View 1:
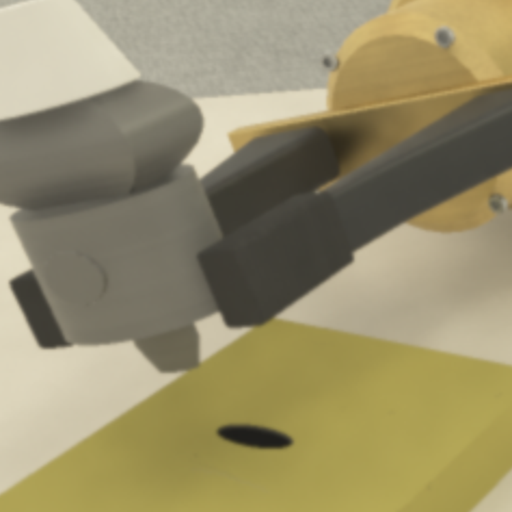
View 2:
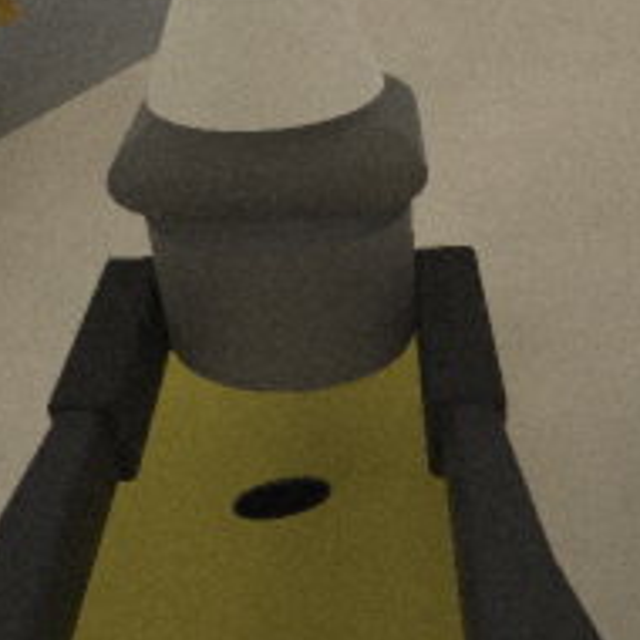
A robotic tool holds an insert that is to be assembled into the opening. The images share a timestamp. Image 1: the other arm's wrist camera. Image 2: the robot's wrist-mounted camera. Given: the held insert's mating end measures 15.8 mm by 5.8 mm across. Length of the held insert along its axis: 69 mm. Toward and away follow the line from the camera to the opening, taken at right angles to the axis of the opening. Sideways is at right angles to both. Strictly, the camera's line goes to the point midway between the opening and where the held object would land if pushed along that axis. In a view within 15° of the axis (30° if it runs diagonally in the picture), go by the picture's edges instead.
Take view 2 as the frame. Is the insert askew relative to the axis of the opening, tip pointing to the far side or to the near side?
far side
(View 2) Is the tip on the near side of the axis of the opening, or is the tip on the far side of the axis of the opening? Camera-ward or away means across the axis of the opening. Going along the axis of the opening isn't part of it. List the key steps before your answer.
View 2: tip at [297, 381], opening at [281, 497]
View 1: tip at [179, 368], opening at [254, 436]
Let g be the gap along the axis, d the offset away from view 2's camera, and s the offset to the right in view 2
s ≈ 11.0 mm
In view 2 it looks 13.6 mm out along the axis: 0.68 g + 0.73 d - 0.04 s = 13.6
In view 1 it looks 15.2 mm out along the axis: 0.87 g - 0.47 d + 0.13 s = 15.2
Solving: g = 17.4 mm, d = 3.0 mm
So: far side
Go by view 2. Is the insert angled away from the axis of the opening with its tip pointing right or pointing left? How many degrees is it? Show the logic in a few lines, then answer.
Tip at [297, 381]
50 mm back along its center line: [267, 108]
If it were straight, that would be at [173, 124]
The difference has a component of 87.5 px right
At about 7.38 px/mm, that's 87.5 / 7.38 = 11.9 mm
Its top leans asin(11.9 / 50) = 14° that way, so its tip points left
So: left, 14°
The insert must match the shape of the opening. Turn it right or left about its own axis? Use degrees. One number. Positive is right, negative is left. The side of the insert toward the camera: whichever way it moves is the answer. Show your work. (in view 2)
Across its tip, its midline runs from [268, 381] to [327, 380]
Matched to the opening, that would run from [268, 381] to [327, 381]
So it's rolled about 2° right
So: -2
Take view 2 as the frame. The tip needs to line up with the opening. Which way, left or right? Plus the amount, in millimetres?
left, 11.0 mm
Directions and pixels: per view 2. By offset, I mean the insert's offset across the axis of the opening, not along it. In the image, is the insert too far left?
No
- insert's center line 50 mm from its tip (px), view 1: [67, 115]
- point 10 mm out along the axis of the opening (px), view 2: [259, 458]
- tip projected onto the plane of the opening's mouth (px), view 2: [332, 452]
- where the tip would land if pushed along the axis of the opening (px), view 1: [195, 446]
